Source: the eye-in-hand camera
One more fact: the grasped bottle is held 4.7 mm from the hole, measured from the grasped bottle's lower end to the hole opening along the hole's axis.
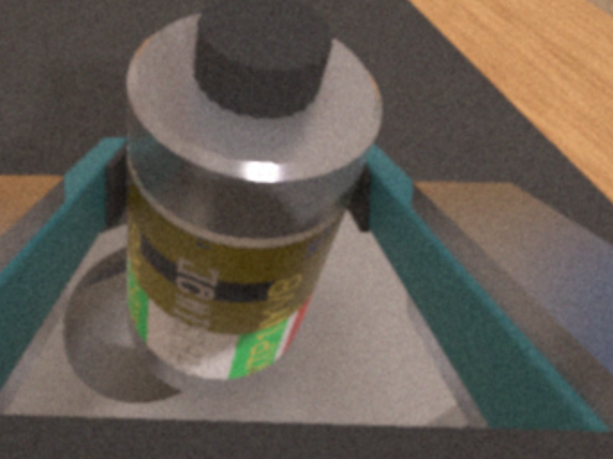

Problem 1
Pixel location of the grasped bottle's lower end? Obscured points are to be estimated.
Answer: (212, 310)
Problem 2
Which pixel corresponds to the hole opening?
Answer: (147, 313)
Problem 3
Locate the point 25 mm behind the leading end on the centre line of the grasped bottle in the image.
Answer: (220, 266)
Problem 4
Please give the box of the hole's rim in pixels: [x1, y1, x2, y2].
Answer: [62, 241, 231, 403]
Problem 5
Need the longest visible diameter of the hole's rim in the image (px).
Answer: 175 px
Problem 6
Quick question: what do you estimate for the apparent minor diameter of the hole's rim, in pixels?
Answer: 156 px
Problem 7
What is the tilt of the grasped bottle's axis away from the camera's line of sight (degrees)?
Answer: 28°
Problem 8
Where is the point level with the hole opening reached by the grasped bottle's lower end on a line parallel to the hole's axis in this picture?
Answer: (212, 317)
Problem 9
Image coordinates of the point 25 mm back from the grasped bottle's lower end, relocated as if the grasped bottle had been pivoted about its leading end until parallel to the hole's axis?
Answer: (210, 266)
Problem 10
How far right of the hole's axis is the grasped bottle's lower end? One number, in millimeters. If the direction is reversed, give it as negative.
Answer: 21
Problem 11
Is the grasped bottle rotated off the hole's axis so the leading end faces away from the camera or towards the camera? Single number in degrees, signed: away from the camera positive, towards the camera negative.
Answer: 2
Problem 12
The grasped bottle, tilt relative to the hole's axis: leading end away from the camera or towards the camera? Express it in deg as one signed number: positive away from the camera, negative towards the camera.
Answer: 2
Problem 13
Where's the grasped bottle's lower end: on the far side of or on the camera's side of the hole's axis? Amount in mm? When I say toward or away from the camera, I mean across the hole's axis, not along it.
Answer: Camera's side, 5 mm
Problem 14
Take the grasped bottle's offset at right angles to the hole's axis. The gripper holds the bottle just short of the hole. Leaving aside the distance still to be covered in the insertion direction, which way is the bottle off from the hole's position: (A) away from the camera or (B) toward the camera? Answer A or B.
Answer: B
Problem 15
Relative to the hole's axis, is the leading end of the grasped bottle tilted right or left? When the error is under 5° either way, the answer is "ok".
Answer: Left
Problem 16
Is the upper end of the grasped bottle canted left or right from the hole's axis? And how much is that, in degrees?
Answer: Right, 7°
